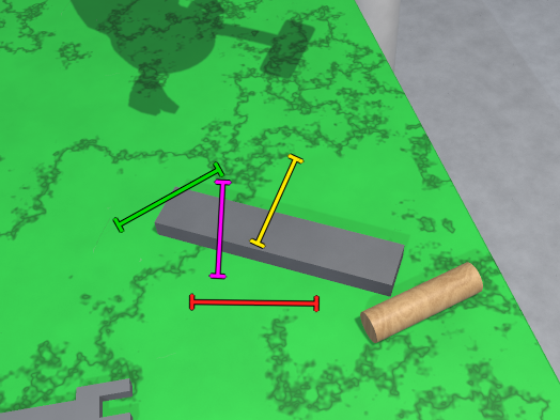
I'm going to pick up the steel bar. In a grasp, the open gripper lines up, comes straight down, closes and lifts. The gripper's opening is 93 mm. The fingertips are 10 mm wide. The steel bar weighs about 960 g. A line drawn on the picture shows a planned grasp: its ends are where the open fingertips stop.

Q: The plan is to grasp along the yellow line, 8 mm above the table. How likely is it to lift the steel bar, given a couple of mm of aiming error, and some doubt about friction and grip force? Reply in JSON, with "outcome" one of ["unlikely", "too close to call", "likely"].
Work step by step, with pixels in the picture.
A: Open fingertips: [257, 243] and [295, 158]
Way in: a finger hits the steel bar at [262, 239].
Answer: {"outcome": "unlikely"}
